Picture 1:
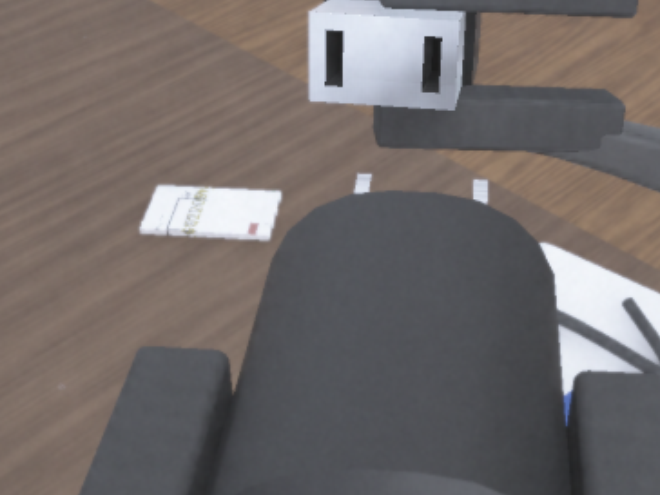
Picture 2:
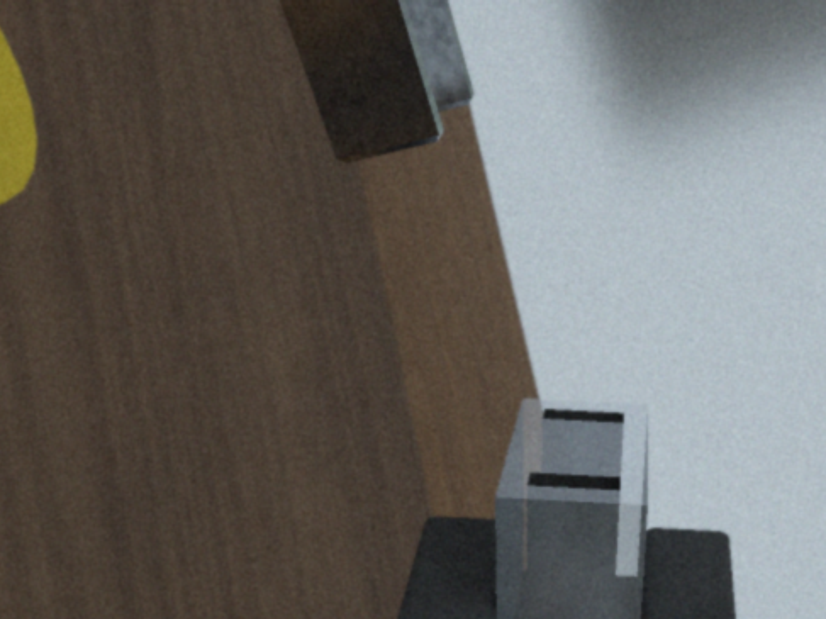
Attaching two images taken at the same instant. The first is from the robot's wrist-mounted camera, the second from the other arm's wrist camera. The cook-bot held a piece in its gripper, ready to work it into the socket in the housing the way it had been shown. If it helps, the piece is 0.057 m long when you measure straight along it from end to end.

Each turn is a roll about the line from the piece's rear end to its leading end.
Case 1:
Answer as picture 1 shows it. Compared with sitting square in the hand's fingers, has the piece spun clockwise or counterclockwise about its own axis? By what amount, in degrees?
0°
